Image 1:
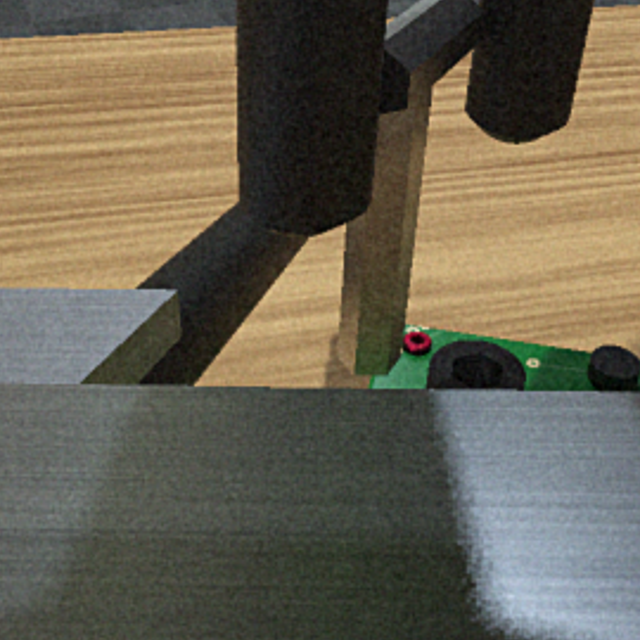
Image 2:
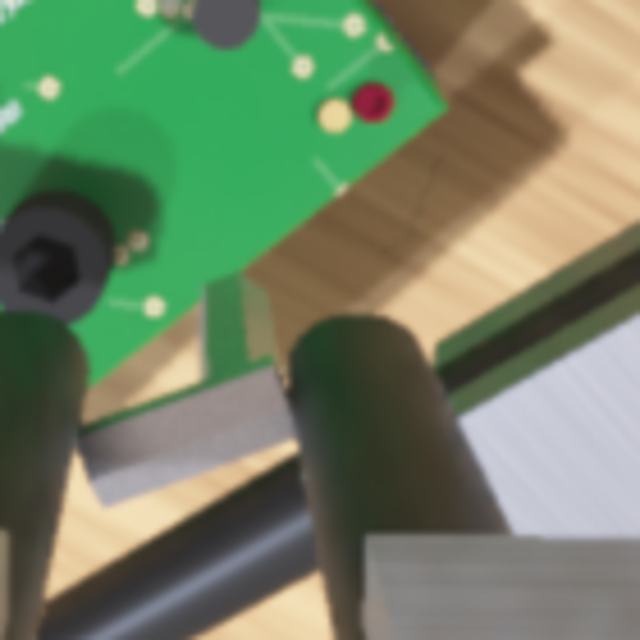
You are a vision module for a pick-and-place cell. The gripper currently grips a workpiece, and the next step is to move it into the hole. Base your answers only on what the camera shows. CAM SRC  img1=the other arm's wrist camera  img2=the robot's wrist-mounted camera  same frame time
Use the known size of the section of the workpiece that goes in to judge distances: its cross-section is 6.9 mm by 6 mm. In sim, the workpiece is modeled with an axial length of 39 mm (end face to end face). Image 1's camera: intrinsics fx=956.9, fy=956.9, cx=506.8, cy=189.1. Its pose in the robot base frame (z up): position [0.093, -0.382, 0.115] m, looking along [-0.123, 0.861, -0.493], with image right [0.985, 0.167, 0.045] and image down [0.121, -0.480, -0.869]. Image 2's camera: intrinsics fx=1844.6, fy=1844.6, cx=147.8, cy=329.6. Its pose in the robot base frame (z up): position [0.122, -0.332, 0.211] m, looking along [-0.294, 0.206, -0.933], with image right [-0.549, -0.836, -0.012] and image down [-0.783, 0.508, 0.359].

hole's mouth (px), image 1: x=477, y=371
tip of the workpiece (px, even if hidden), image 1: x=369, y=358
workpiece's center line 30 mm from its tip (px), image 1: x=390, y=123
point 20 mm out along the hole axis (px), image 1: x=500, y=243
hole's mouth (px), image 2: x=46, y=269
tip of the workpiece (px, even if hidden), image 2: x=233, y=305
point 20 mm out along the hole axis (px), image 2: x=17, y=323
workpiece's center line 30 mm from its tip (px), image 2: x=241, y=390
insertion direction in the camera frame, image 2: [0.08, -0.28, 0.96]
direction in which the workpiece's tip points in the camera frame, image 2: [0.02, -0.24, 0.97]
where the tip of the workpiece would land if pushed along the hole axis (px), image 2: x=237, y=273
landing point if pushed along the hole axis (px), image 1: x=360, y=439
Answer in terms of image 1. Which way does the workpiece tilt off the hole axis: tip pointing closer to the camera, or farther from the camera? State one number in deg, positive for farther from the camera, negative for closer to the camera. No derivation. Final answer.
4
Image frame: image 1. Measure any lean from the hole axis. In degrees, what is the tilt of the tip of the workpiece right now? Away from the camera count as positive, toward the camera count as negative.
+4°
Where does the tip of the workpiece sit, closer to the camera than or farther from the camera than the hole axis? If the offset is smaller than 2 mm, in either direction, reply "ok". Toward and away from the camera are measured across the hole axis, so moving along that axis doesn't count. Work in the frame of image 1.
closer
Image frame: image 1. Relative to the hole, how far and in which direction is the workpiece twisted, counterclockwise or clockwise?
It's twisted 18° clockwise.
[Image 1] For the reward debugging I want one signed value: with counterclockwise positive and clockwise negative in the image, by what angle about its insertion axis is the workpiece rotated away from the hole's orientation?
-18°
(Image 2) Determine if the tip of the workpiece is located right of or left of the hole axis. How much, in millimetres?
right, 18.5 mm
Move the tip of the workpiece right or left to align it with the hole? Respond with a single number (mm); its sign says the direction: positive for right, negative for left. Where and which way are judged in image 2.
-18.5
